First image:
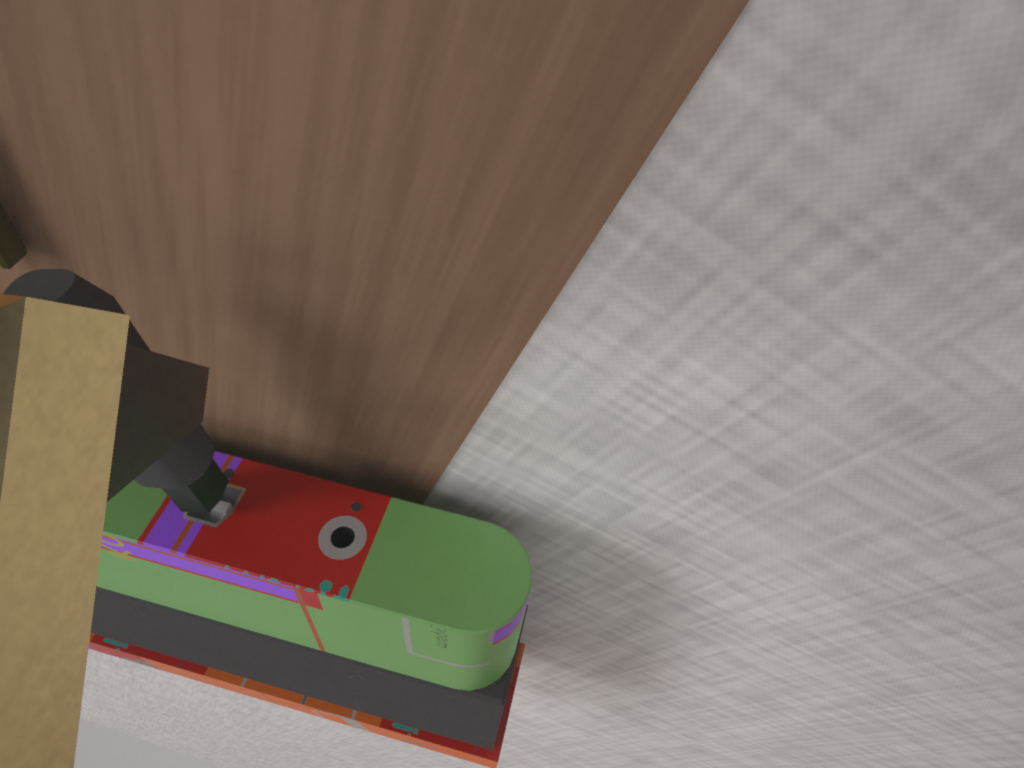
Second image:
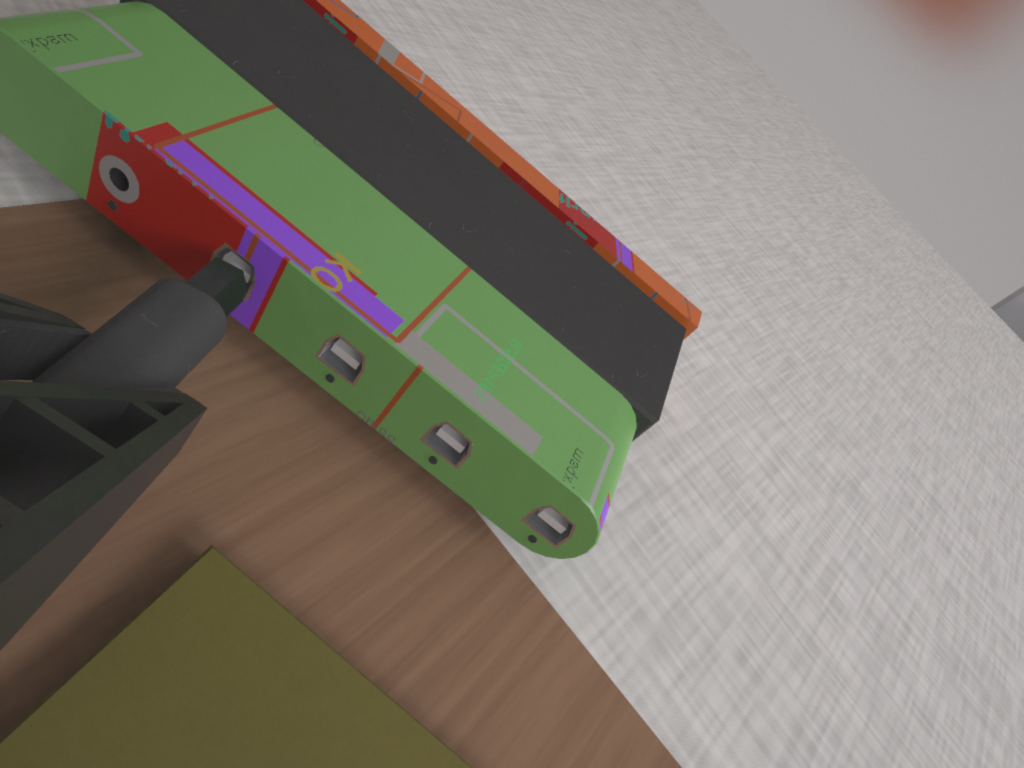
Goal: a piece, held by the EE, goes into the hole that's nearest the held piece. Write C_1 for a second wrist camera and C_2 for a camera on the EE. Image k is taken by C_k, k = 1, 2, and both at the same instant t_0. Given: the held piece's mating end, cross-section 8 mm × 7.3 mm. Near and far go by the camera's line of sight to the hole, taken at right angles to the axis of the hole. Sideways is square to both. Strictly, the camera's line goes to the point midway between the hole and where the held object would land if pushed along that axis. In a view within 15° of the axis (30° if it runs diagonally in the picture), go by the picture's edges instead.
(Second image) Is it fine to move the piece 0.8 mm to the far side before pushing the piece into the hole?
No. Swing the piece's tail end 7.5° toward the top of the picture and 3.6° to the far side, pivoting on its tip. Turn it 8.3° clockwise, as seen from its tail end. Then make that move, and slide it straight in.
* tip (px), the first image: [203, 496]
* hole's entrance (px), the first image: [211, 502]
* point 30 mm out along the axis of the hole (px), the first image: [162, 412]
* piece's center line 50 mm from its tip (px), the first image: [54, 307]
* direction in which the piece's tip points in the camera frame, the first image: [0.06, 0.65, 0.76]
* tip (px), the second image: [227, 277]
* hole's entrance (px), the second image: [233, 270]
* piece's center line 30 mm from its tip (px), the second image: [126, 369]
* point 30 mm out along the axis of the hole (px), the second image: [111, 344]
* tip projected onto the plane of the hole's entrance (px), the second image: [237, 271]
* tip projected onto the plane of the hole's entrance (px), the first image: [207, 503]
